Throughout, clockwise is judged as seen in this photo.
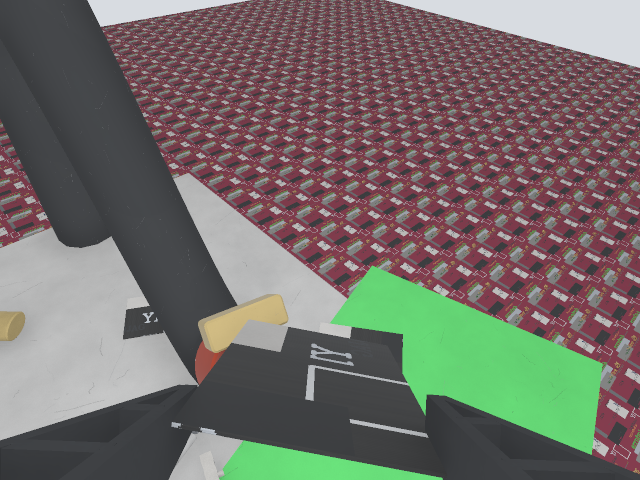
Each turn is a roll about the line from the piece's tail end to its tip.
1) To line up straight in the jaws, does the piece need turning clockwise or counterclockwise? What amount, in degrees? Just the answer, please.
counterclockwise, 8 degrees
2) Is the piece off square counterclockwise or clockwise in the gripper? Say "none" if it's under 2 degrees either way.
clockwise
